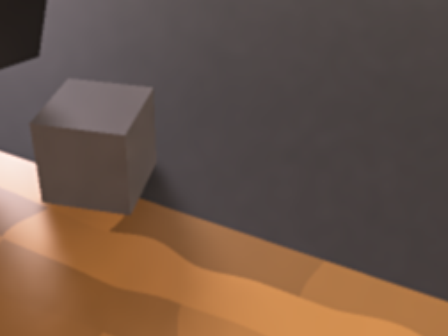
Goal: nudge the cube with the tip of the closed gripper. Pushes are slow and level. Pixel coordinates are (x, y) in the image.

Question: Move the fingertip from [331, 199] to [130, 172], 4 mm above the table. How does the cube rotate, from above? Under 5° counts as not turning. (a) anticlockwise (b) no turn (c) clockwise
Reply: b
